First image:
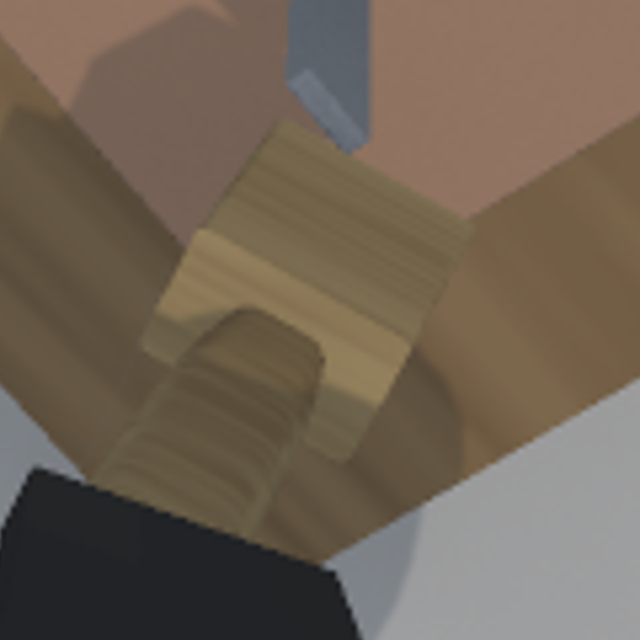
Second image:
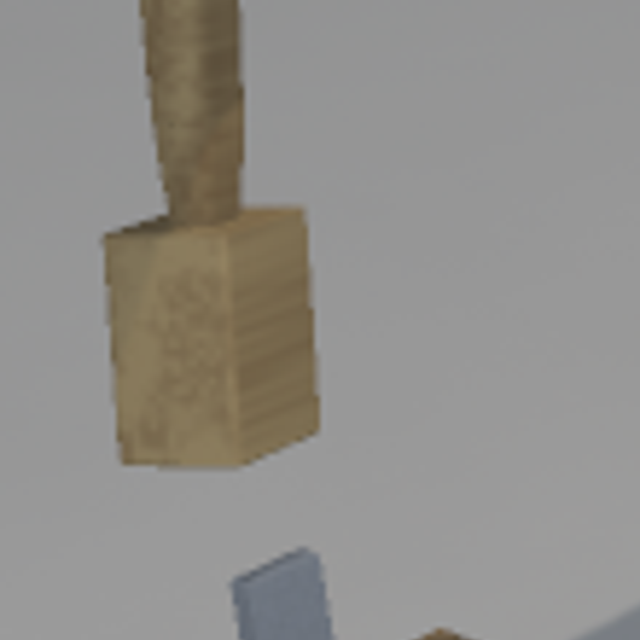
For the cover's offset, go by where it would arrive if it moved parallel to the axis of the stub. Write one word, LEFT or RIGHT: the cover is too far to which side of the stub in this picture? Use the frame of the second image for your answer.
LEFT
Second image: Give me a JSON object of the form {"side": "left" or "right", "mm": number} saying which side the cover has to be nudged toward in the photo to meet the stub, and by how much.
{"side": "right", "mm": 2.4}
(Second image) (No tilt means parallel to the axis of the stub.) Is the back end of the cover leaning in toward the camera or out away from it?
away
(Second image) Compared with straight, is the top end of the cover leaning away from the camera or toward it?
Away
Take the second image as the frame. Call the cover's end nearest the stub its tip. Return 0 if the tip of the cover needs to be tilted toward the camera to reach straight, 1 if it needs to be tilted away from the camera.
1
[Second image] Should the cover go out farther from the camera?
Yes
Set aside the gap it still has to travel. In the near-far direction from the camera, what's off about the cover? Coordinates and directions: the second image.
It's too near the camera.
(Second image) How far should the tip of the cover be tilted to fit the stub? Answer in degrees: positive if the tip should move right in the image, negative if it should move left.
+5°
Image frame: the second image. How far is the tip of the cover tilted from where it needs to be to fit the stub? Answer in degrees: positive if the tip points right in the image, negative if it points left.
-5°
